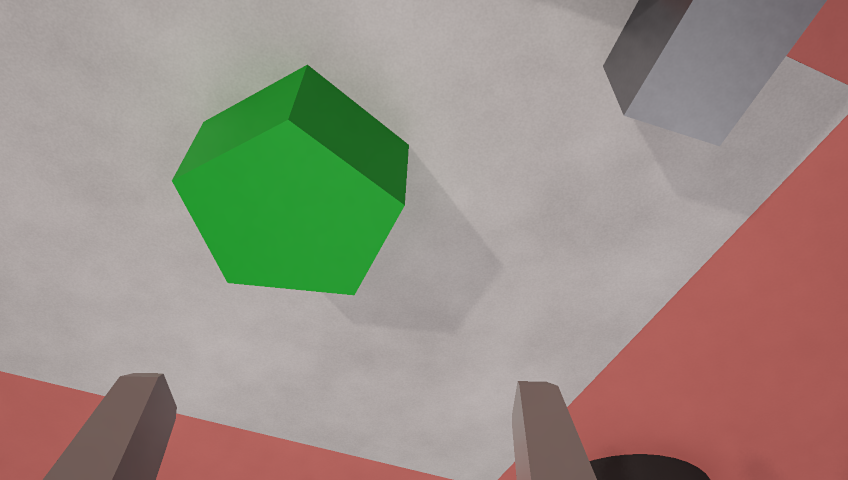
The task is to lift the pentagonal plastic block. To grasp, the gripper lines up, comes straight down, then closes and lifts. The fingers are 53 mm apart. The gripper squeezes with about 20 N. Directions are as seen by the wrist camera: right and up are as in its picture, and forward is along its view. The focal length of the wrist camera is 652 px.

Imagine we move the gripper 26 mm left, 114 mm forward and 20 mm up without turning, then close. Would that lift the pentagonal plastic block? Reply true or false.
true

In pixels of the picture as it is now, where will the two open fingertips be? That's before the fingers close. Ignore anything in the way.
[225, 250] and [386, 253]
